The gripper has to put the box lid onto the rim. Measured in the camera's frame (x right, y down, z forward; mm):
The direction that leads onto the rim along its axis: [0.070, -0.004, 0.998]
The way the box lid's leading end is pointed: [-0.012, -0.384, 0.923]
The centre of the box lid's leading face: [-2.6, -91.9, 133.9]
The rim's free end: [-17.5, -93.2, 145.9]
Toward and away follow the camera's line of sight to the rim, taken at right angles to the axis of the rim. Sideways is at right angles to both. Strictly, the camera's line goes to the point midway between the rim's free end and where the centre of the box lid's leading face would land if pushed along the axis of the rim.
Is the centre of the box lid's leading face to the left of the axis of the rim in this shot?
no

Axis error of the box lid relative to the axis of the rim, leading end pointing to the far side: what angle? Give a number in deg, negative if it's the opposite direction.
23

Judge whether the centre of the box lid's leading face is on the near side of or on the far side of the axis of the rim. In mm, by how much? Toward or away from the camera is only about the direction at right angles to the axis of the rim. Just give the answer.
near side, 4.6 mm
